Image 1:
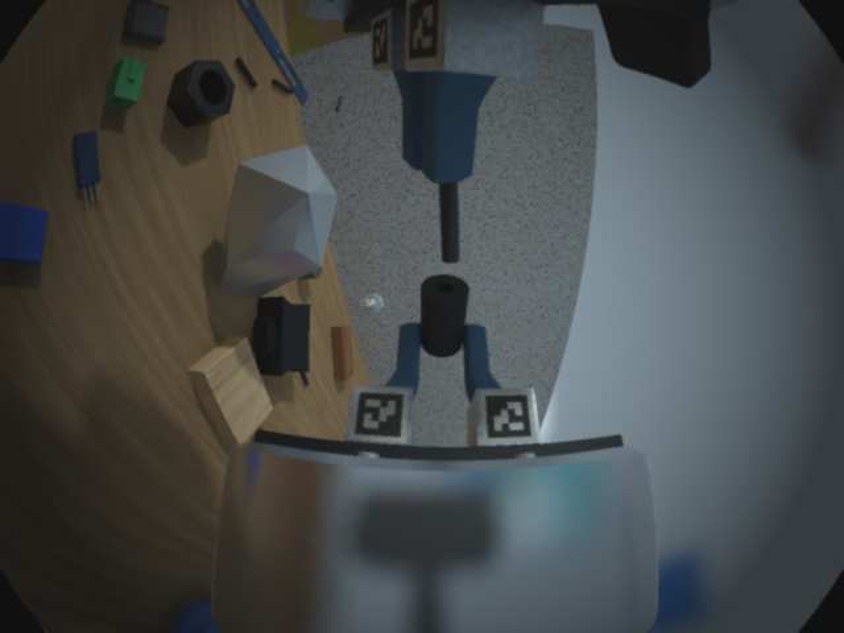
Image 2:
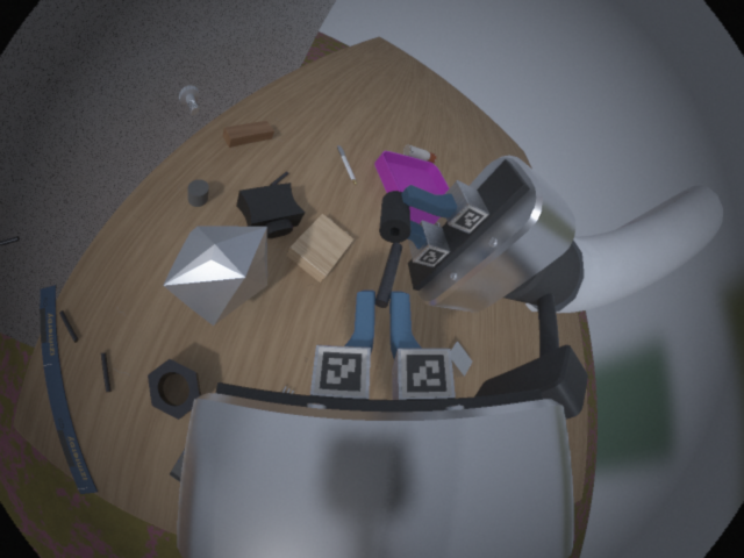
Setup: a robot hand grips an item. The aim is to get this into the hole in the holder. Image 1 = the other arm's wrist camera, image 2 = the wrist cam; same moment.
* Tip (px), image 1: (450, 259)
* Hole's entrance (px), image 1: (445, 288)
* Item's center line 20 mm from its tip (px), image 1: (448, 189)
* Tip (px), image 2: (396, 246)
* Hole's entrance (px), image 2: (394, 231)
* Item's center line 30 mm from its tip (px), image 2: (381, 302)
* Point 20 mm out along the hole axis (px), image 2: (393, 263)
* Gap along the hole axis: 10.6 mm
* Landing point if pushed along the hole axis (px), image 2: (397, 230)
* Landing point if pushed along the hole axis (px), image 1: (448, 289)
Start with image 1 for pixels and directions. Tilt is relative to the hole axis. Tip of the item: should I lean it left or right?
Left.
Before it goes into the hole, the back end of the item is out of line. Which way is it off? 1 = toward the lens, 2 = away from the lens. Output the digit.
2
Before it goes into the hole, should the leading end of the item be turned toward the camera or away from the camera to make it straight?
away
